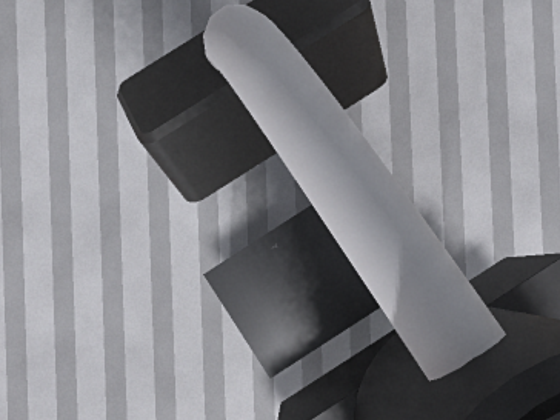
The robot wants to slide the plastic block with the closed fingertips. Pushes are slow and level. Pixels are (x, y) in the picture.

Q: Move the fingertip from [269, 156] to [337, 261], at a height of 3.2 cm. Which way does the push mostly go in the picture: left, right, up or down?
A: down

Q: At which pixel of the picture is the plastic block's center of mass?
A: [298, 285]

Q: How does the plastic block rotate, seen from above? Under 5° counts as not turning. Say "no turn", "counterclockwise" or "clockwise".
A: clockwise
